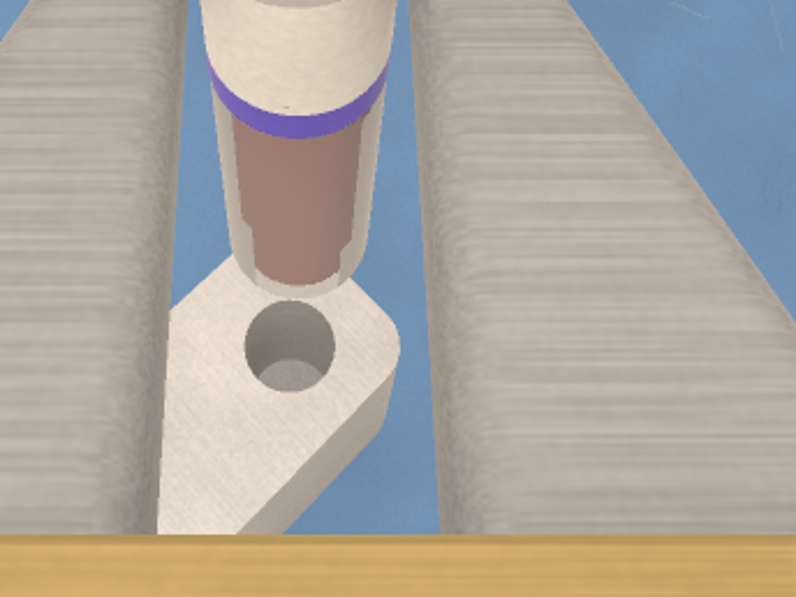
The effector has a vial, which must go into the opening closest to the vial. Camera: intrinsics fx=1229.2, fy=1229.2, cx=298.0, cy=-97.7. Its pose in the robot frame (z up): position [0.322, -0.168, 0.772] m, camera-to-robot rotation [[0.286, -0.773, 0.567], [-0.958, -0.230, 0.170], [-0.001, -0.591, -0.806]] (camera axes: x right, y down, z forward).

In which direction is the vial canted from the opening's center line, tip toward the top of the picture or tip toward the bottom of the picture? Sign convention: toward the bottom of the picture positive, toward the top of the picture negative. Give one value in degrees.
0

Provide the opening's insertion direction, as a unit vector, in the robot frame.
[0.00, 0.00, -1.00]

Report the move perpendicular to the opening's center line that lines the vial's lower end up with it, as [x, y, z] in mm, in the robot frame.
[12.6, 5.4, 0.0]

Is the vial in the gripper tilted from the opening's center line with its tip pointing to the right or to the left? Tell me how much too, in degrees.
0°

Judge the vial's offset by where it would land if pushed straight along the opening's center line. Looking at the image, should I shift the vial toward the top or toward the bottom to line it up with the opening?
Shift it toward the top of the image.

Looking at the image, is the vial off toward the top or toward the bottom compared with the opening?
It's off toward the bottom of the image.

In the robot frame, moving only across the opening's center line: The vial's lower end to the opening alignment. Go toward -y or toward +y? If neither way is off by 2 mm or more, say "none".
+y

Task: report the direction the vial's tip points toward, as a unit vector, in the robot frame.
[0.00, 0.00, -1.00]
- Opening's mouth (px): x=289, y=345
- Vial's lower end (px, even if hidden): x=298, y=233
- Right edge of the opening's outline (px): x=335, y=345
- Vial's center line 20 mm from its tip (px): x=298, y=155
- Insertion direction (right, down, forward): [0.00, 0.59, 0.81]
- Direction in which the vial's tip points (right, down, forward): [0.00, 0.59, 0.81]
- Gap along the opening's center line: 86.7 mm
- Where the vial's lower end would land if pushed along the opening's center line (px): x=298, y=429
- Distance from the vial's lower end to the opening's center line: 13.7 mm
